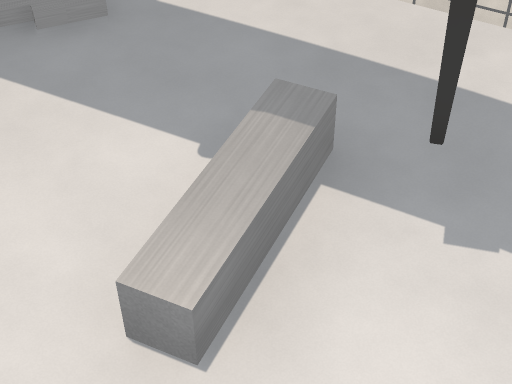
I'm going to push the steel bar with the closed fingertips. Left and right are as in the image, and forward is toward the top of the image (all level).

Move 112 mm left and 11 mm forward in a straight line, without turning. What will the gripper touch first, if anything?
The steel bar
